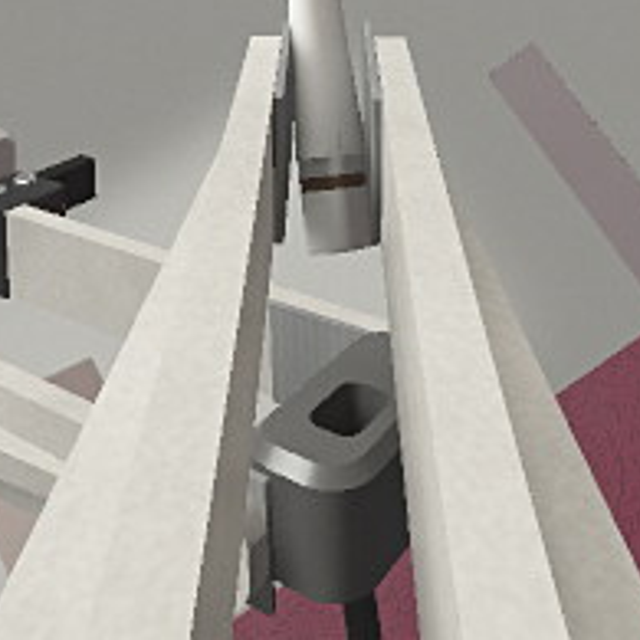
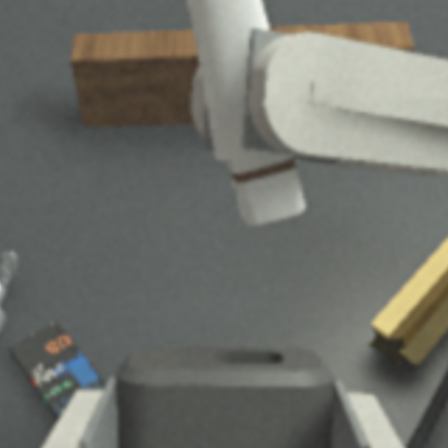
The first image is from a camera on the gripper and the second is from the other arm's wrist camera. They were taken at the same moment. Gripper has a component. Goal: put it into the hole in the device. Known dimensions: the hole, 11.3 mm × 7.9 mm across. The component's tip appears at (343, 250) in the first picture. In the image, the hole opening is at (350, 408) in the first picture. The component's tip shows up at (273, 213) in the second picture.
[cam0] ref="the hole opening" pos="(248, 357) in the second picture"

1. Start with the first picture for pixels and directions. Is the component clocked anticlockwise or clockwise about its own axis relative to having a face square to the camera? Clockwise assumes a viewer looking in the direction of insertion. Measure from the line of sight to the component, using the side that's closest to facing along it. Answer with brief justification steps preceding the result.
Across its leading end, its midline runs from (322, 251) to (364, 248)
Square to the camera, that would run from (318, 252) to (367, 247)
So it's rolled about 29° clockwise
Answer: clockwise

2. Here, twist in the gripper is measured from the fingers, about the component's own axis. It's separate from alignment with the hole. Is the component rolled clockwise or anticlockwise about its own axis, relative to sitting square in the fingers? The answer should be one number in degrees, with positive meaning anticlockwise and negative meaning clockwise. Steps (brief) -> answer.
Across its leading end, its midline runs from (322, 251) to (364, 248)
Square in the fingers, that would run from (318, 252) to (367, 247)
So it's rolled about 30° clockwise
Answer: -30

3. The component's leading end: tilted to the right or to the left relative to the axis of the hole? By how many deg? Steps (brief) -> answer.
Leading end at (343, 250)
30 mm back along its center line: (316, 16)
If it were straight, that would be at (338, 17)
The difference has a component of 22.9 px to the left
At about 7.61 px/mm, that's 22.9 / 7.61 = 3.0 mm
Its tail end leans asin(3.0 / 30) = 6° that way, so its leading end points to the right
Answer: right, 6°

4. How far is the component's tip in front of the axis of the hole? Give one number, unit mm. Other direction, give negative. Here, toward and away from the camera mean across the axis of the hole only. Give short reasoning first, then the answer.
The first picture: leading end at (343, 250), hole at (350, 408)
The second picture: leading end at (273, 213), hole at (248, 357)
Let g be the gap along the axis, d the offset away from the first picture's camera, and s the offset to the right in the first picture
s ≈ -0.5 mm
In the first picture it looks 17.6 mm out along the axis: 0.84 g + 0.54 d = 17.6
In the second picture it looks 3.6 mm across the axis (right is positive): -0.82 d - 0.57 s = 3.6
Solving: g = 23.6 mm, d = -4.0 mm
Answer: 4.0

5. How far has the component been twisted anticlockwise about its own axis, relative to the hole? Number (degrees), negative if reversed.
6

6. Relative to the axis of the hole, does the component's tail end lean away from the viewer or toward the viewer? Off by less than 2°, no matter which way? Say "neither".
away
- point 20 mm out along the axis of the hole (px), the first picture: (347, 261)
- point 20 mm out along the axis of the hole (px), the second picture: (250, 235)
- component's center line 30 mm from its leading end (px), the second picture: (230, 27)
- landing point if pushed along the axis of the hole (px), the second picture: (270, 354)
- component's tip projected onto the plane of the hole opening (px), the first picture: (346, 427)

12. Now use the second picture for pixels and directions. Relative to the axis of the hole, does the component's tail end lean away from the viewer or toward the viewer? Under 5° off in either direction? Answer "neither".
toward

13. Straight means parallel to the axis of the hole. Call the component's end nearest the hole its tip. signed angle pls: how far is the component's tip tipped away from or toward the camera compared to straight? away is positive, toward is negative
+17°
